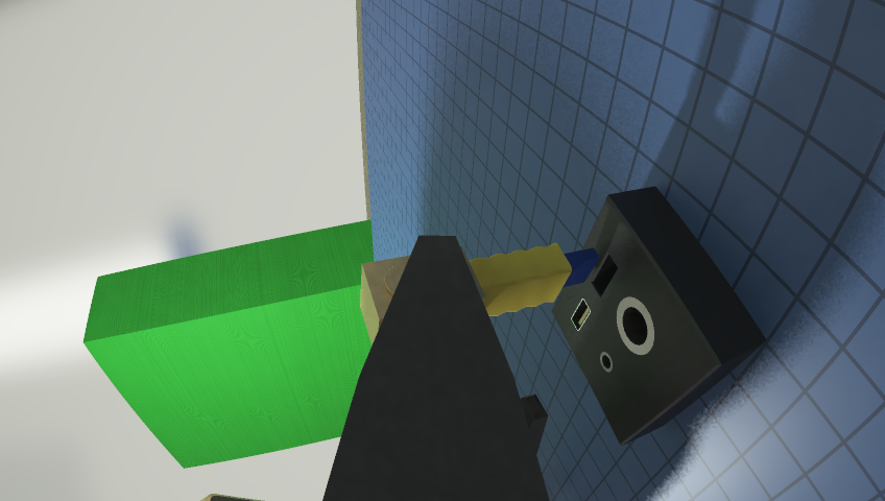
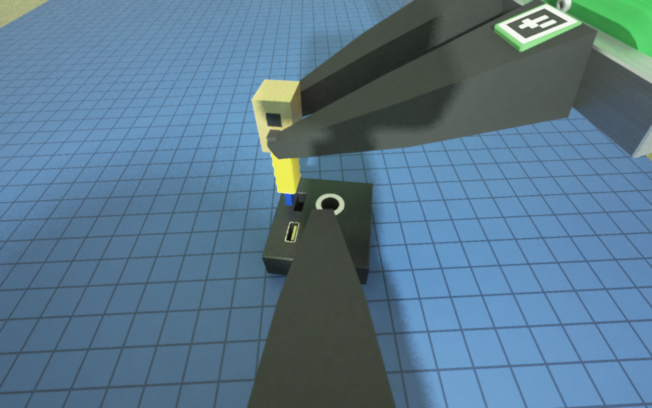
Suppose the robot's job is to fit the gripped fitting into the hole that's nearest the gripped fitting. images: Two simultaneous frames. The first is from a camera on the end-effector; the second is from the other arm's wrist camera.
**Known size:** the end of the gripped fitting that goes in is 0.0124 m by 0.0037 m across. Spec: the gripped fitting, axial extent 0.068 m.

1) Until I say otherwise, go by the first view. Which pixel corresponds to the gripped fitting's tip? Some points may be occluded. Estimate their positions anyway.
[589, 265]
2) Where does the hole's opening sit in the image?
[604, 275]
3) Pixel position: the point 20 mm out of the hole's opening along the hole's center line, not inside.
[547, 291]
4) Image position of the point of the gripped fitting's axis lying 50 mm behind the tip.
[434, 299]
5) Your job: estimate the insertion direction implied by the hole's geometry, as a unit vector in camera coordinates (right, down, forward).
[0.94, -0.20, 0.28]
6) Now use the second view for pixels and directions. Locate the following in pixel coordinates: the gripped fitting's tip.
[291, 198]
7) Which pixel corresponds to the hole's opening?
[299, 201]
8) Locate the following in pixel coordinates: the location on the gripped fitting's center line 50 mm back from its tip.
[281, 125]
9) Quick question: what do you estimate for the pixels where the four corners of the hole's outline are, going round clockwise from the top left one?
[297, 192], [306, 193], [302, 211], [293, 210]
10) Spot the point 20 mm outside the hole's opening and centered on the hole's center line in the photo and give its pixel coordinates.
[296, 178]
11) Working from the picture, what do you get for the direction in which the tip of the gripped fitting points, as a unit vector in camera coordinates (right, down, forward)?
[0.01, 0.68, 0.73]
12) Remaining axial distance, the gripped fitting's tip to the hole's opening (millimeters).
3 mm
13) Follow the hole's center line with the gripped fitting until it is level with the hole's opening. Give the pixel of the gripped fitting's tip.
[292, 201]
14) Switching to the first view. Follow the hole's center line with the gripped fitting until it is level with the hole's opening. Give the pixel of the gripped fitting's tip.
[596, 263]
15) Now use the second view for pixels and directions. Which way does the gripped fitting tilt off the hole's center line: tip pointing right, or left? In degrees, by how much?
left, 1°
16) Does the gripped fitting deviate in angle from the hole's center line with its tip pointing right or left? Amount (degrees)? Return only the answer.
left, 1°
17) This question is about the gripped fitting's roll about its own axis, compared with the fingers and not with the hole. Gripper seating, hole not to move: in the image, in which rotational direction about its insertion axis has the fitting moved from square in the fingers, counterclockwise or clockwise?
Clockwise
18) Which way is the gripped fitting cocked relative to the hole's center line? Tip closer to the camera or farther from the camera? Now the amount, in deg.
closer, 3°
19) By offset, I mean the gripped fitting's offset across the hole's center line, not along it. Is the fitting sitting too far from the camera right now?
Yes
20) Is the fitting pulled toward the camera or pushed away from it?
pushed
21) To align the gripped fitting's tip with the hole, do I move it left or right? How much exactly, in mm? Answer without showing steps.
right, 5 mm
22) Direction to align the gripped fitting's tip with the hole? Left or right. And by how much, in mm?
right, 5 mm
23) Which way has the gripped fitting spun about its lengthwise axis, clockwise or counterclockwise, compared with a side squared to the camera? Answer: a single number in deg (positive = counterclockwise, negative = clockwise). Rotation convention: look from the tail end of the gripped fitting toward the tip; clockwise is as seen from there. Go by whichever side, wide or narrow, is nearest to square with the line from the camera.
-18
